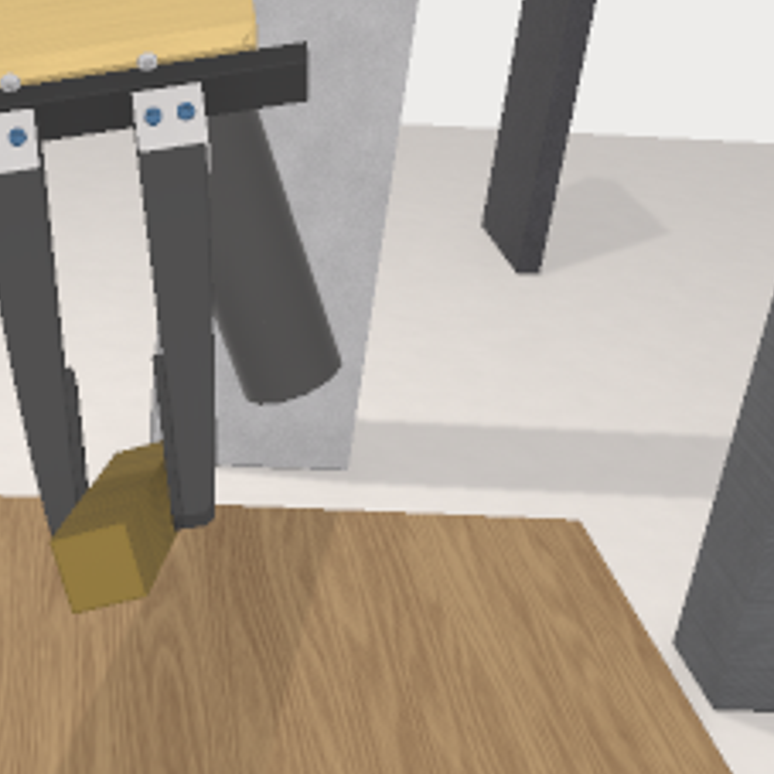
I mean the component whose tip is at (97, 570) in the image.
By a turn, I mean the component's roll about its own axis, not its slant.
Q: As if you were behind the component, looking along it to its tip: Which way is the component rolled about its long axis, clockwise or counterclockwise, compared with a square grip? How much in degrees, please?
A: Clockwise, 8.9 degrees
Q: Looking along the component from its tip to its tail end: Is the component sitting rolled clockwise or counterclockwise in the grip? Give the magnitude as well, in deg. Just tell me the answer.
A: Counterclockwise, 8.9 degrees
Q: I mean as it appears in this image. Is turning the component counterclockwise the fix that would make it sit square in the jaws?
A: No
